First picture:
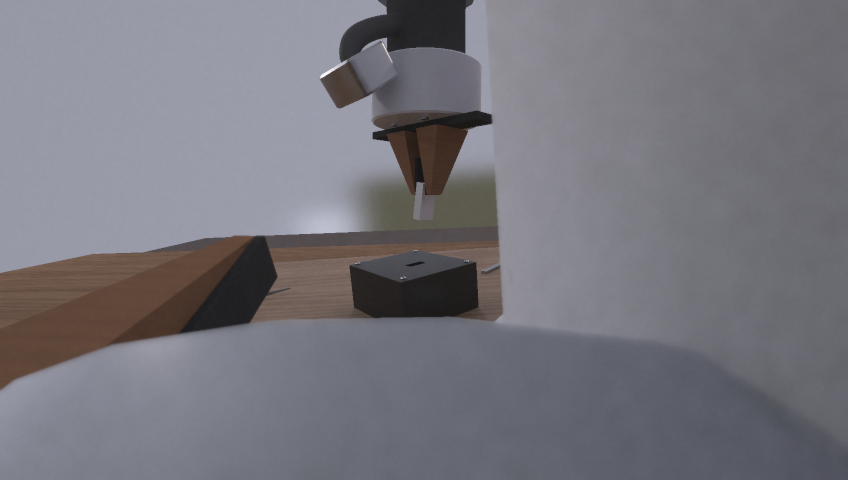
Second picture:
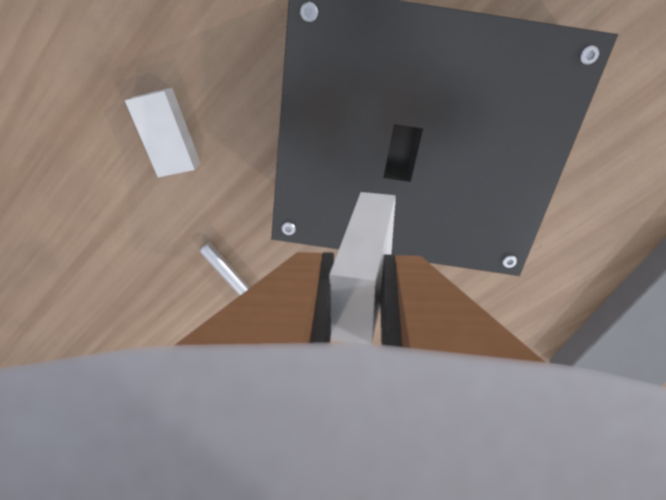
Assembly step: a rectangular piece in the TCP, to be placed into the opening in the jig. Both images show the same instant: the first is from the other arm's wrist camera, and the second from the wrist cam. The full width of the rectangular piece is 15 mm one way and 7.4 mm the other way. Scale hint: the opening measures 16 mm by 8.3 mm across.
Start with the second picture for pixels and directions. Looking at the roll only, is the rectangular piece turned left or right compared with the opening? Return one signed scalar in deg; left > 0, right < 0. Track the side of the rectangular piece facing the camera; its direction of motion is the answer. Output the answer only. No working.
7.6
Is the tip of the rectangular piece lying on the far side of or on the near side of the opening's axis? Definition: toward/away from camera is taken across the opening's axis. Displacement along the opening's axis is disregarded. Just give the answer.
far side
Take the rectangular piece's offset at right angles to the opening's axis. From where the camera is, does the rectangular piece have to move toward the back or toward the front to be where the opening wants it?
front
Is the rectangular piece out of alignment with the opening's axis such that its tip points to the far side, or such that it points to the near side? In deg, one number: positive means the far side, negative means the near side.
-3.8
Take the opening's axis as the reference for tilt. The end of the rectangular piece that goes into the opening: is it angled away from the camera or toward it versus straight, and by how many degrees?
Toward the camera, 3.8°
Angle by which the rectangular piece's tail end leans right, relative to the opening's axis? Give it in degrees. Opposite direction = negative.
-10.3
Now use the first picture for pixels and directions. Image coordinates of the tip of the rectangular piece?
(422, 219)
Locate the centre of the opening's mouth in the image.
(415, 264)
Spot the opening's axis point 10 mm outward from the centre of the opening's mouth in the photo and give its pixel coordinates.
(414, 252)
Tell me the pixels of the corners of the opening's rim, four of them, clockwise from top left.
(404, 265), (420, 261), (426, 262), (410, 266)
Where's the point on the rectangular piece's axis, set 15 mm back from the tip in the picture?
(424, 200)
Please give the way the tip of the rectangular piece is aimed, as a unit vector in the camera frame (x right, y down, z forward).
[-0.11, 0.97, 0.21]
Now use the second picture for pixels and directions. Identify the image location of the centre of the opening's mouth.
(402, 154)
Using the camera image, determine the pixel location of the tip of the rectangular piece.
(376, 224)
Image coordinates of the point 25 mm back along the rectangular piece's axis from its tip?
(355, 297)
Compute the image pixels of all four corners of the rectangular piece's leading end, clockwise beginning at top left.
(360, 192), (395, 195), (391, 254), (359, 250)
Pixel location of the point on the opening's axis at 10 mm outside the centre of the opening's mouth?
(405, 165)
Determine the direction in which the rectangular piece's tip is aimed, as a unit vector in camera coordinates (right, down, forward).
[0.22, -0.56, 0.80]
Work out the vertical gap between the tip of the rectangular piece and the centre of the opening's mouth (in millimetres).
37.0 mm
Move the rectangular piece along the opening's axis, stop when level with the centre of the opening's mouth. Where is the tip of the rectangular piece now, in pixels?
(373, 168)
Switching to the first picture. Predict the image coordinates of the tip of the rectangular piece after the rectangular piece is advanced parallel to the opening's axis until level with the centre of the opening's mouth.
(426, 263)
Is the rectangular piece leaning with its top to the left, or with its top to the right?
Top to the right
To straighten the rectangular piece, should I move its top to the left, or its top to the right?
Top to the left
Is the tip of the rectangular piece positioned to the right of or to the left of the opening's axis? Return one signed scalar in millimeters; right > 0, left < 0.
8.8
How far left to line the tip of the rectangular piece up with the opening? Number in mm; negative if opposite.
8.8
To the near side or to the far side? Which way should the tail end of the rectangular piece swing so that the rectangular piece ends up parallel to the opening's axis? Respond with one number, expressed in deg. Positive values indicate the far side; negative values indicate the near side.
3.0
